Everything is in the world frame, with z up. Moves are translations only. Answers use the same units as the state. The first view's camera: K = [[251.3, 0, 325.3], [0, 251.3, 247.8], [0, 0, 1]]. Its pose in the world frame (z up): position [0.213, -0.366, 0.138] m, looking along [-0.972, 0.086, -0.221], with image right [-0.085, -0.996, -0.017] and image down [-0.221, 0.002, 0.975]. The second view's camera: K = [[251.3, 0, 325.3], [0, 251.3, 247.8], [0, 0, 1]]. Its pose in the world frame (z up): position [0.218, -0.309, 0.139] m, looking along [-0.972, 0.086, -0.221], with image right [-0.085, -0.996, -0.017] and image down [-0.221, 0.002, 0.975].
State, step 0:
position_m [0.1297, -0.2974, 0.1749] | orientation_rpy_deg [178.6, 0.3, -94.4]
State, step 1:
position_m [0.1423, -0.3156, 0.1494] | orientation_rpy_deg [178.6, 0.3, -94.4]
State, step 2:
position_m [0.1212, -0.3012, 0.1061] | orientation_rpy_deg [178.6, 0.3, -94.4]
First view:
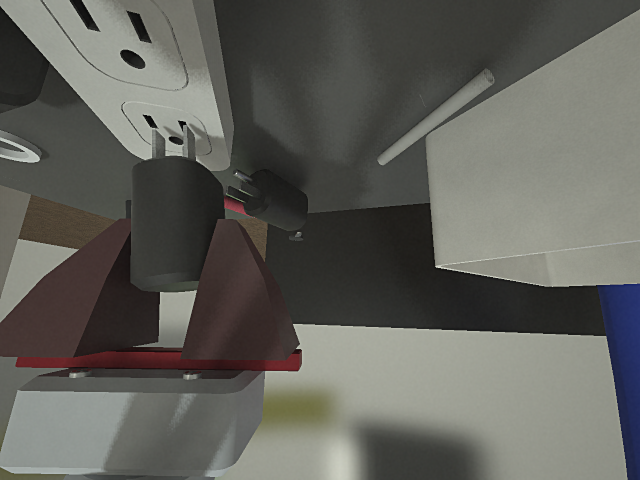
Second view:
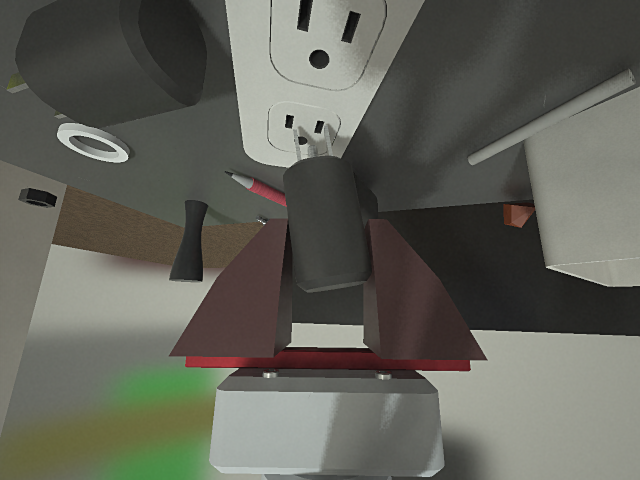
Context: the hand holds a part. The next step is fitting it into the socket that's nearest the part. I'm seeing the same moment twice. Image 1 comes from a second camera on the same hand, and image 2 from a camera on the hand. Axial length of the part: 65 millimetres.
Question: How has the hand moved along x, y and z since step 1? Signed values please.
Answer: [-0.0211, 0.0144, -0.0433]
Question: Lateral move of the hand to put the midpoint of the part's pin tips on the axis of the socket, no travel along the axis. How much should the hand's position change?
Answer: [0.0010, 0.0039, 0.0000]
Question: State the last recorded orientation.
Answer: [178.6, 0.3, -94.4]
